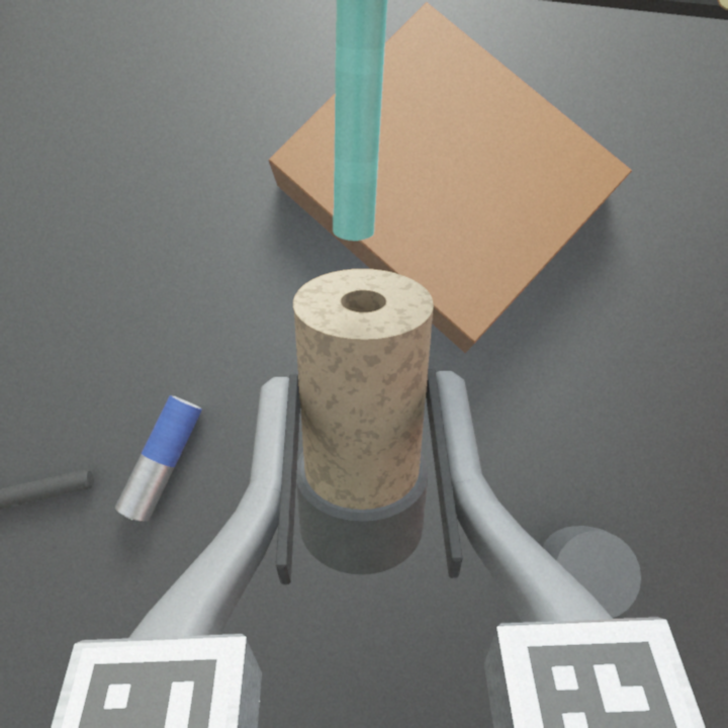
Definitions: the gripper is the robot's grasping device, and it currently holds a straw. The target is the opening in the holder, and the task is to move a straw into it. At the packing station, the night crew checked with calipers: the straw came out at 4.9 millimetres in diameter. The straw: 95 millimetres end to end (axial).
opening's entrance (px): (363, 301)
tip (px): (353, 231)
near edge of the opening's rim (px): (363, 312)
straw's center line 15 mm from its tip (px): (358, 99)
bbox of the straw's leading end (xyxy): [333, 222, 374, 240]
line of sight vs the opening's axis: 60°
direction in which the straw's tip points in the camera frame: [-0.05, 0.79, 0.61]
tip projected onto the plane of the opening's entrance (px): (353, 314)
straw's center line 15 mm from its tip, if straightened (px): (353, 97)
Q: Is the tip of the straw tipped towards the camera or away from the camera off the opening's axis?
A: away
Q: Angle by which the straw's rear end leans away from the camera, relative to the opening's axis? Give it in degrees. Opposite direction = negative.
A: -2
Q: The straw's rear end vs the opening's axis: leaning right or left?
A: right
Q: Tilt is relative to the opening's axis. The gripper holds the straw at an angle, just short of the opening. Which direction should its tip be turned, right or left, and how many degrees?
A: Right, 2 degrees
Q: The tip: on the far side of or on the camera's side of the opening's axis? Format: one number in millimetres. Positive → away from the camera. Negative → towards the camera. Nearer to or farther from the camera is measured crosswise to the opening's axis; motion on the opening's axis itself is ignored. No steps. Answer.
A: -3.5
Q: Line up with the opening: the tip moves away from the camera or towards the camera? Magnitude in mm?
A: 3.5 mm away
